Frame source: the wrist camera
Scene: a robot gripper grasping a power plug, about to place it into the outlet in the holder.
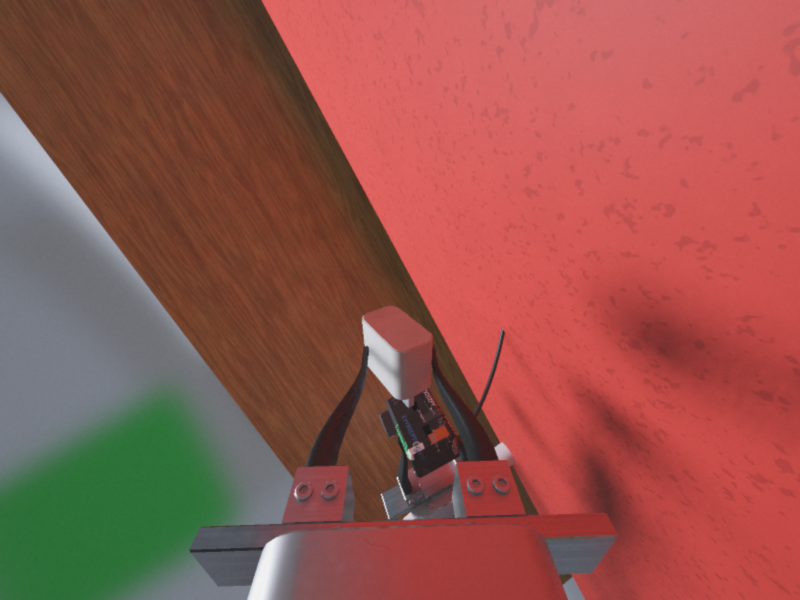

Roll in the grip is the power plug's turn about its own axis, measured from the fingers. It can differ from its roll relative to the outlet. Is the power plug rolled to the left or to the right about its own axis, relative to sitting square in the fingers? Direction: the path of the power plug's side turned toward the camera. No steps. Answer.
Right
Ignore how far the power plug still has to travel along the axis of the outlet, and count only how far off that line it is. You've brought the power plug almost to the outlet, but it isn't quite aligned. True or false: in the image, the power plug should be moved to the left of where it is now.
False
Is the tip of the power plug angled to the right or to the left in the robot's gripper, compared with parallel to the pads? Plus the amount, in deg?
0 deg
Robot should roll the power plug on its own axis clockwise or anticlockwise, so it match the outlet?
clockwise
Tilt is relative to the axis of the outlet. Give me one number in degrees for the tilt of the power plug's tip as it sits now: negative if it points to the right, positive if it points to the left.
+13°
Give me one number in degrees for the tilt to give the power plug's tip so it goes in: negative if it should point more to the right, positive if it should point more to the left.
-13°
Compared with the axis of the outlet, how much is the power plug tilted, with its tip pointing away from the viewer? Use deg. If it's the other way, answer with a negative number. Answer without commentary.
-4
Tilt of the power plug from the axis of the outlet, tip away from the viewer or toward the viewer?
Toward
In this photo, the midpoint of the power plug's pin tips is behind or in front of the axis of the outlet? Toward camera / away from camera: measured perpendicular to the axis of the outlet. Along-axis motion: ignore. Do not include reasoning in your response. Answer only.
In front
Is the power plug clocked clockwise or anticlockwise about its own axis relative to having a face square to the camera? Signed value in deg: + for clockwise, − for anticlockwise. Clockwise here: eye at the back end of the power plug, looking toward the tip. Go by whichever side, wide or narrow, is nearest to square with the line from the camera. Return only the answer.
-31
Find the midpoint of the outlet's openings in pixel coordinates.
(421, 417)
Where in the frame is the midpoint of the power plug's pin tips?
(397, 391)
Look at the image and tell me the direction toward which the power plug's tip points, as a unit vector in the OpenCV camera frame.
[0.02, 0.87, 0.49]
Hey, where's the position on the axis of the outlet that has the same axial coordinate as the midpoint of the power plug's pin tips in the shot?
(406, 372)
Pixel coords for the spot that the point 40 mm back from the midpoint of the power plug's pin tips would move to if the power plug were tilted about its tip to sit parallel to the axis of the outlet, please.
(380, 346)
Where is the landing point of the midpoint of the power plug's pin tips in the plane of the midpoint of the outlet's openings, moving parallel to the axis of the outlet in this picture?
(414, 435)
